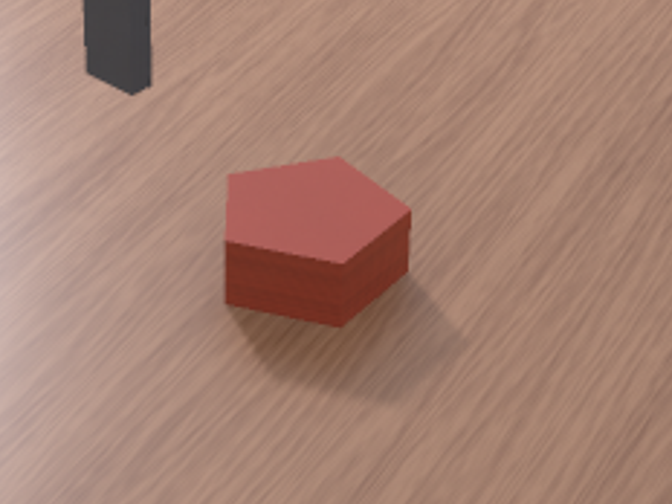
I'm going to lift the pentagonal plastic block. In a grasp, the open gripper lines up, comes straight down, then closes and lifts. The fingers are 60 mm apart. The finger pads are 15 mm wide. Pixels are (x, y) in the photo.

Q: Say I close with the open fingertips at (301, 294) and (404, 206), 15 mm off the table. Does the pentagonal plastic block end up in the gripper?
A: Yes.
